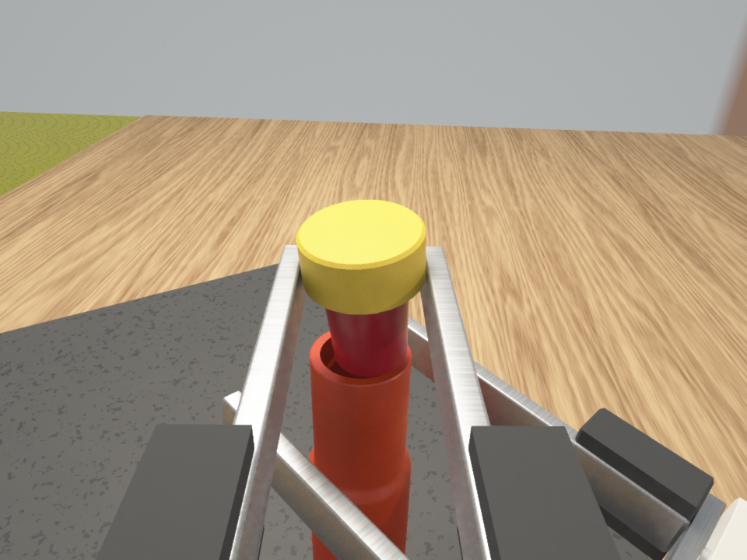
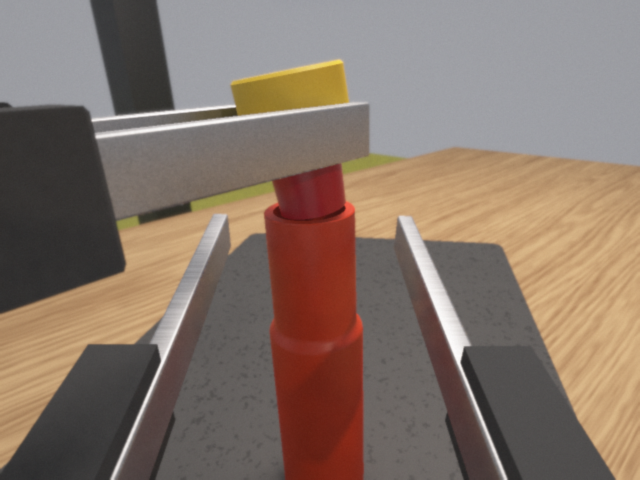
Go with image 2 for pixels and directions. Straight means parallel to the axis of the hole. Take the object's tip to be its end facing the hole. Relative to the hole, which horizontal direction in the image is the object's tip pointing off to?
Right
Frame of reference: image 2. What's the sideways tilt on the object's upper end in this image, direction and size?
Left, 7.9°
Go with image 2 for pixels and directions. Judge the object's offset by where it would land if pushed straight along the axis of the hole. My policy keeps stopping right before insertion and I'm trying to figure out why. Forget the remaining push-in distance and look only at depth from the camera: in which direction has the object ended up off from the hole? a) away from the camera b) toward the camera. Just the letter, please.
b
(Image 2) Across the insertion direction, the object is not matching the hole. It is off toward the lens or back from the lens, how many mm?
Toward the lens, 3.2 mm.
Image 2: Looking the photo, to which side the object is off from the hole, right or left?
Right
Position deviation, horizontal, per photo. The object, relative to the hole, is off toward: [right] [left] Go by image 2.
Right
